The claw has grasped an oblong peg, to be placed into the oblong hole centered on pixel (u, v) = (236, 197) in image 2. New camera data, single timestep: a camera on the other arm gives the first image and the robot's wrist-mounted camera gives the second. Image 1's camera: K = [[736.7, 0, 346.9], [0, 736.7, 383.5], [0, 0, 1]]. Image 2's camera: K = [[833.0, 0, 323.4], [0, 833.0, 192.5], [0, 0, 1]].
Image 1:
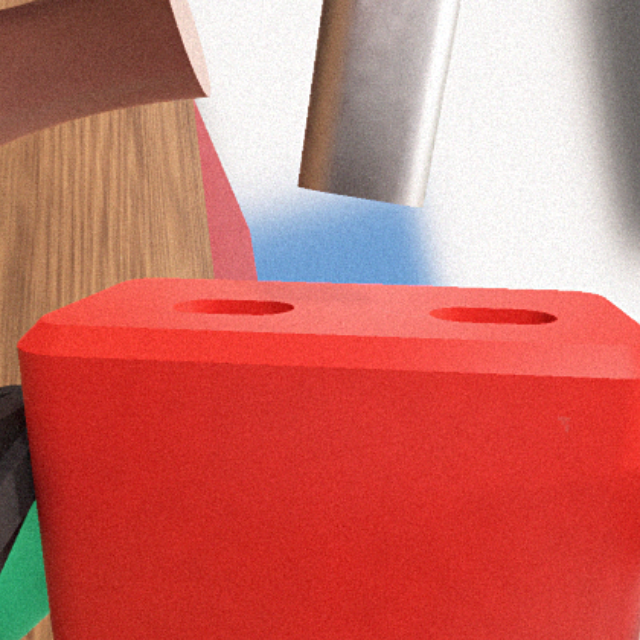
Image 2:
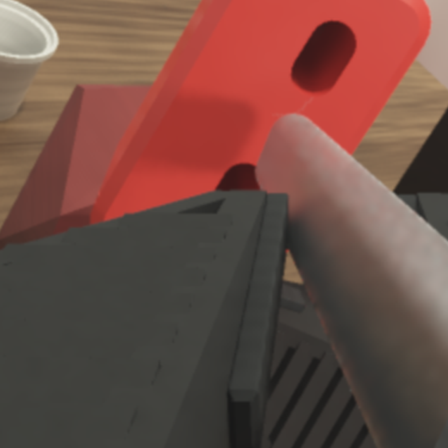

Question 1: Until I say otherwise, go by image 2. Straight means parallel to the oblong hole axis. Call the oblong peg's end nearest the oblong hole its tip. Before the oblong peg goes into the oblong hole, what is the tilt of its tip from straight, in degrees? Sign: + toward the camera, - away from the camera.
-7°
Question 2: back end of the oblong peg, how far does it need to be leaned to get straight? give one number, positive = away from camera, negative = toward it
+7°
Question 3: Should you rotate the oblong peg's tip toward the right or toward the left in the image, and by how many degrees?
Toward the right, 4°
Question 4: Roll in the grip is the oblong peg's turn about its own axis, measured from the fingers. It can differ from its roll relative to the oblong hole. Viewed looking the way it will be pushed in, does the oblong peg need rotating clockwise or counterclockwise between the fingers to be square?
counterclockwise
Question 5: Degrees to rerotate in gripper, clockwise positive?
-22°
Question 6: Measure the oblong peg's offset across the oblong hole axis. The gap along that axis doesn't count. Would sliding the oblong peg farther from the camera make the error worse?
No
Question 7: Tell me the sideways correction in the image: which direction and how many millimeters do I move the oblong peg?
Left, 6.6 mm
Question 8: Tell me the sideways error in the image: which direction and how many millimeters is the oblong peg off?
Right, 6.6 mm
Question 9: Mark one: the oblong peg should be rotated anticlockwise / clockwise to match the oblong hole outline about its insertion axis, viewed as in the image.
clockwise
